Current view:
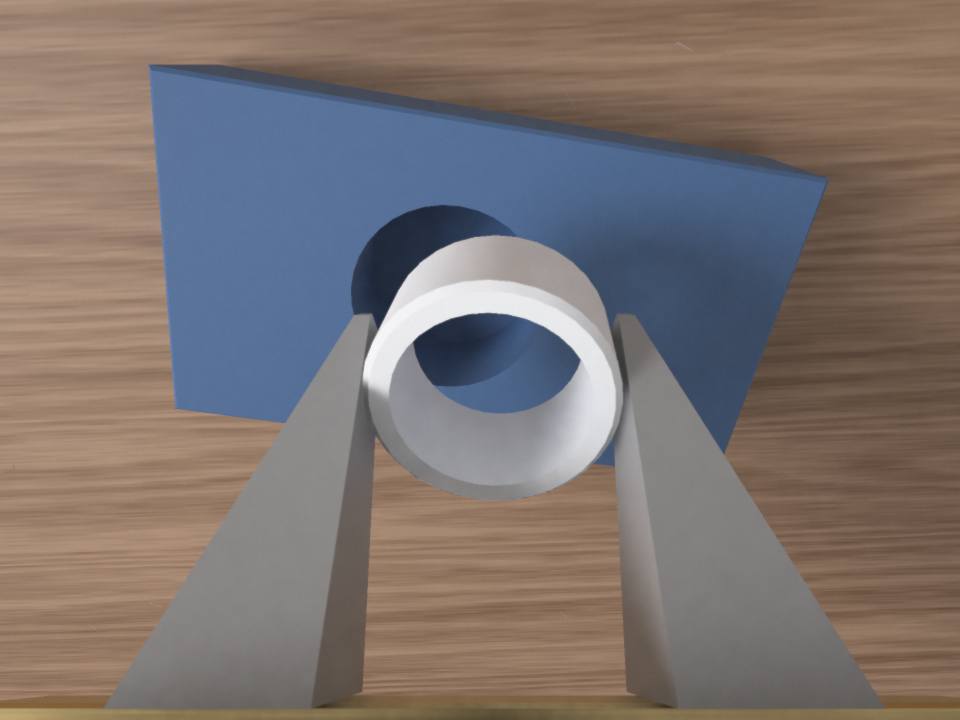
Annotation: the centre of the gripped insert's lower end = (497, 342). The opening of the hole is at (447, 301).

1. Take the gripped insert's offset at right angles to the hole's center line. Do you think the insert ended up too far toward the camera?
Yes
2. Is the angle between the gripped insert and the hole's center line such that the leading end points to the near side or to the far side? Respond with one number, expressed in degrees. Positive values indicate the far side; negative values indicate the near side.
-3.8
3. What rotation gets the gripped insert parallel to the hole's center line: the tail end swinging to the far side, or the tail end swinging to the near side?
near side
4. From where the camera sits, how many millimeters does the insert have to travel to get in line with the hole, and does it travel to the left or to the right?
11 mm, to the left
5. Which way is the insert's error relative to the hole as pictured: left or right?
Right
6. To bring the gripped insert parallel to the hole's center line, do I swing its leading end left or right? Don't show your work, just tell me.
left
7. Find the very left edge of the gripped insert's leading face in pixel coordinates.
(388, 329)
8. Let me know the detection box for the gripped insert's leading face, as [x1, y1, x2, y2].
[389, 235, 608, 431]
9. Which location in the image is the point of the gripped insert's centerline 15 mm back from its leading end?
(493, 385)
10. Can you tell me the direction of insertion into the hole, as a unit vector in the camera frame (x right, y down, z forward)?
[0.00, -0.43, 0.90]
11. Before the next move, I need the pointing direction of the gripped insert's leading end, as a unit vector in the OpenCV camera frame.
[0.06, -0.48, 0.87]
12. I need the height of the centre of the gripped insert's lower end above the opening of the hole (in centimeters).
2.2 cm
